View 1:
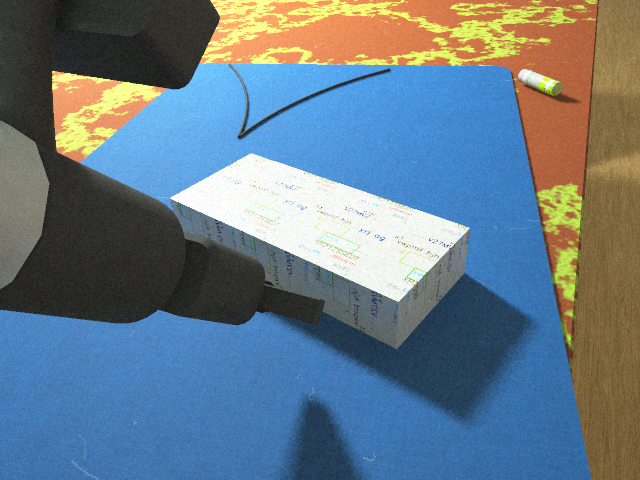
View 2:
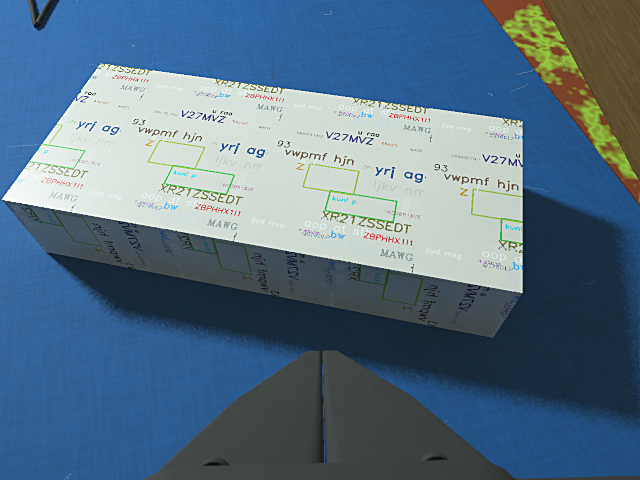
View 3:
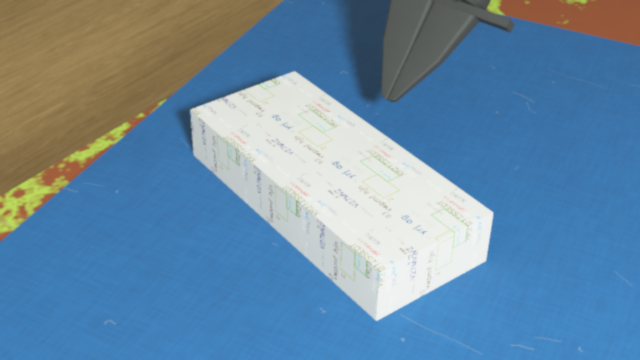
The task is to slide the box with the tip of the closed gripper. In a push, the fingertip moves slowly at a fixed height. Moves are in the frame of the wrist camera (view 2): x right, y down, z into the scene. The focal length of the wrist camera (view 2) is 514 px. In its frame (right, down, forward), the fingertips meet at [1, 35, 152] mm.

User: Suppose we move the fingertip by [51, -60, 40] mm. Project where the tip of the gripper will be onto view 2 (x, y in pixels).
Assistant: [457, 172]

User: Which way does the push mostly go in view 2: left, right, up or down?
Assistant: up

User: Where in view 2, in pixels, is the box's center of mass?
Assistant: [278, 187]

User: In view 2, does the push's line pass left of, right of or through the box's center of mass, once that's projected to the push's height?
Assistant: Right of it

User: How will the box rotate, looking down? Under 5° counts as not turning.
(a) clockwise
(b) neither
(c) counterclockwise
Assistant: c
